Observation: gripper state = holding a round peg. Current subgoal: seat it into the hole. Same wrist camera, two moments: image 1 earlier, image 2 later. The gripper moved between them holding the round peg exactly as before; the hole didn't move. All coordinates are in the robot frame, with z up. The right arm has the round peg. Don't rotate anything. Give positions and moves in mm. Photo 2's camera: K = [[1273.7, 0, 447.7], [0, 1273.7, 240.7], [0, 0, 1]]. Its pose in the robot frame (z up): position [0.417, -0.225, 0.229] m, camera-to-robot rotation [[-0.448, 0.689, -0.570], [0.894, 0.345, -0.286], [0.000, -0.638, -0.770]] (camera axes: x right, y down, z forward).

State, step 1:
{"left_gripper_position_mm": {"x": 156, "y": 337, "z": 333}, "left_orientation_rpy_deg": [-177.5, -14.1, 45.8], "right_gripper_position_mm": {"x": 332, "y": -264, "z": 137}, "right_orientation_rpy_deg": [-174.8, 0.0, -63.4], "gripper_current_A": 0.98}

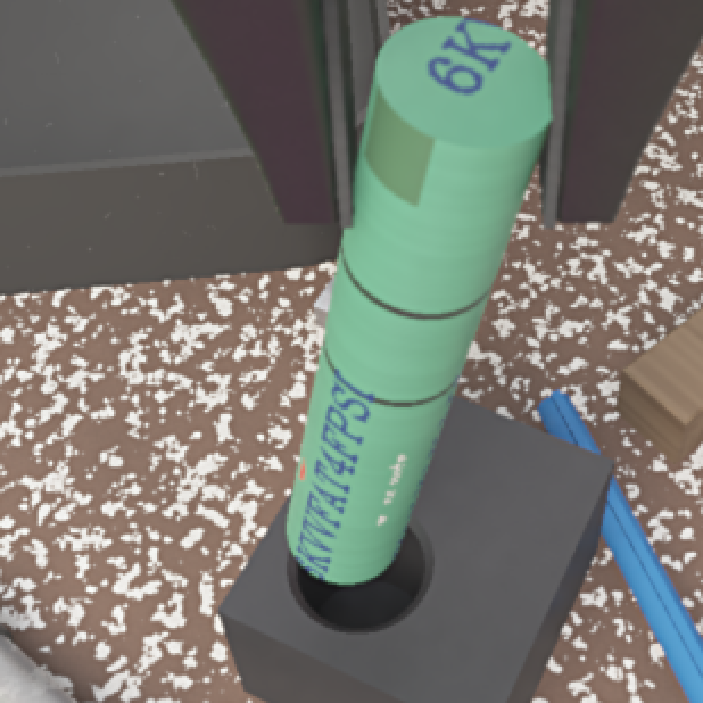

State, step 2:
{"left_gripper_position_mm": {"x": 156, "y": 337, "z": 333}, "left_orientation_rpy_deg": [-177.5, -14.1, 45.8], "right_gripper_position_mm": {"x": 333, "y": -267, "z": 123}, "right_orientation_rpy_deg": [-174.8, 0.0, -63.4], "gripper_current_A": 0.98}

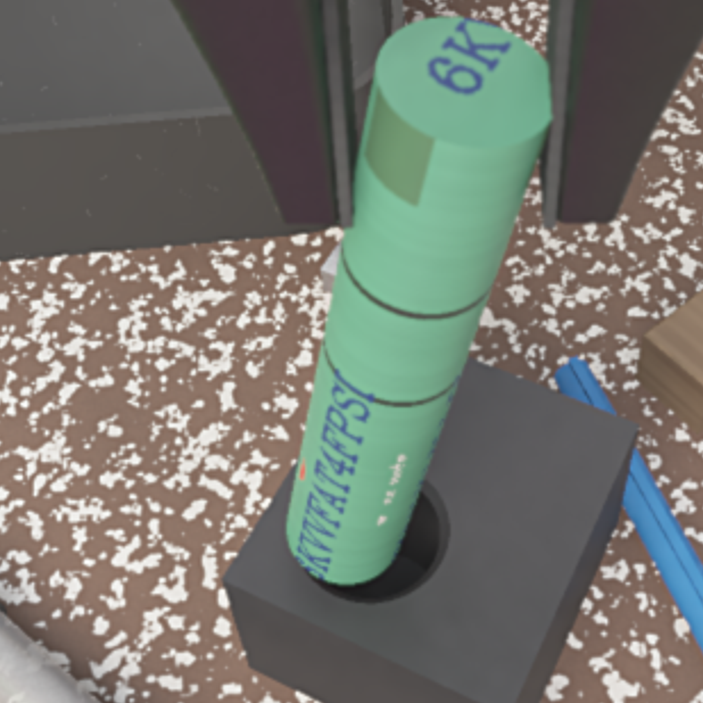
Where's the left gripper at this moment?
{"x": 156, "y": 337, "z": 333}
